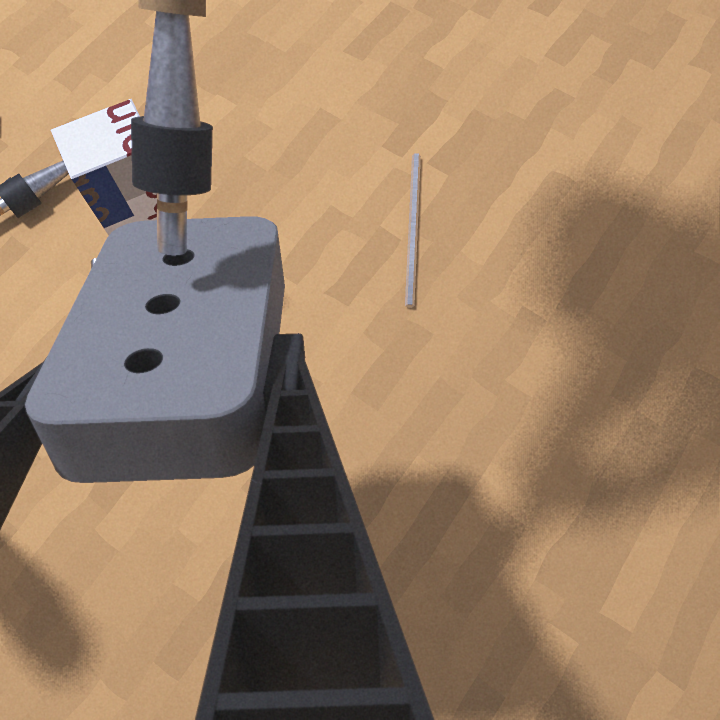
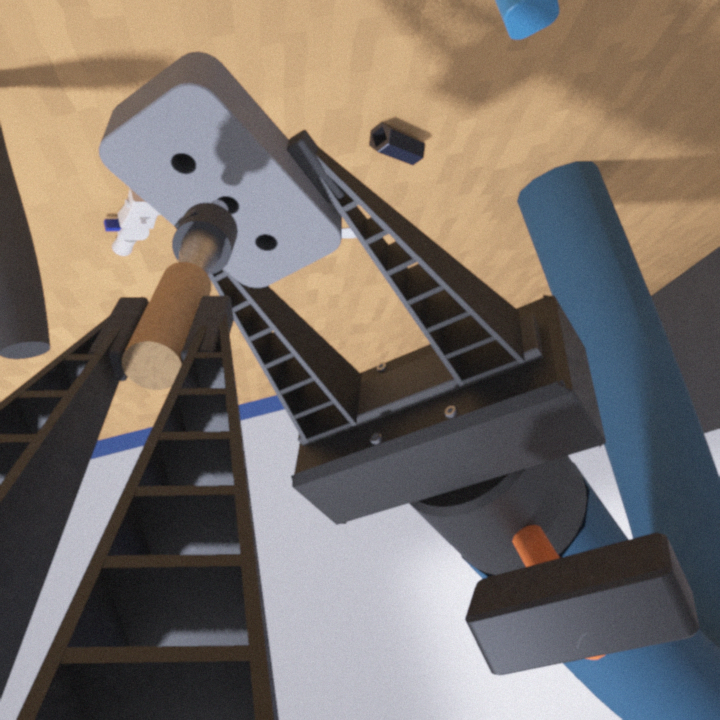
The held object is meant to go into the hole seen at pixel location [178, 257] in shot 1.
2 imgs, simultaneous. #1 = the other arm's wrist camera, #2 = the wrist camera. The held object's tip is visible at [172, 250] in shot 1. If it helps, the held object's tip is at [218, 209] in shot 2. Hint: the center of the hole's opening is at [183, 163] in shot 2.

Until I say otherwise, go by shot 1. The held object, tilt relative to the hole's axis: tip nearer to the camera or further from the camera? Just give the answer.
nearer
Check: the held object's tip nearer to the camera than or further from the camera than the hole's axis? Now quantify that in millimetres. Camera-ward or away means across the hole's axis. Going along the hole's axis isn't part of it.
nearer, 13.3 mm
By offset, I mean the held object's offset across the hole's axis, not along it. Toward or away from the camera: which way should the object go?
Away from the camera
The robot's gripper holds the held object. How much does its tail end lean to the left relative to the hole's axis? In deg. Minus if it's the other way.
-13.2
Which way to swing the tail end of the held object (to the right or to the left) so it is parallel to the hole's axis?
left
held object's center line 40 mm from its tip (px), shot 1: [172, 47]
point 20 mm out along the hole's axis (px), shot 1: [159, 178]
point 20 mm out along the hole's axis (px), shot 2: [172, 208]
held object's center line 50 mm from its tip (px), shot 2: [183, 292]
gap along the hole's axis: 9.6 mm
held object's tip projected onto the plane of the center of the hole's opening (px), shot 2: [221, 188]
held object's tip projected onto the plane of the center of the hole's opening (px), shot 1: [181, 288]
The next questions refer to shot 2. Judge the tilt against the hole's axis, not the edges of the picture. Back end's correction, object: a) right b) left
a
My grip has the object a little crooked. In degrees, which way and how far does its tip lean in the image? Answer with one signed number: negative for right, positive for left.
-5.8°
